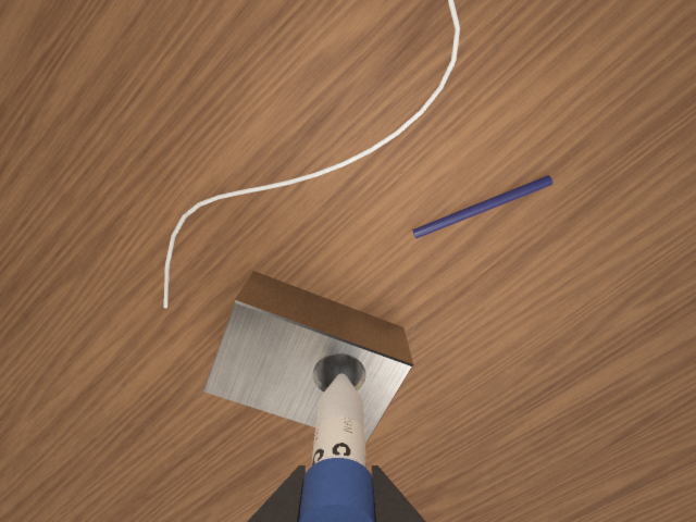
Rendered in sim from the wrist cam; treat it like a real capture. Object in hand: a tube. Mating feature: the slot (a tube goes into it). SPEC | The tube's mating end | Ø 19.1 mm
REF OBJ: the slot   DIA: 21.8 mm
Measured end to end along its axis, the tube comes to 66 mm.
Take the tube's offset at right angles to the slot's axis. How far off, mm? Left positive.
-1.2 mm
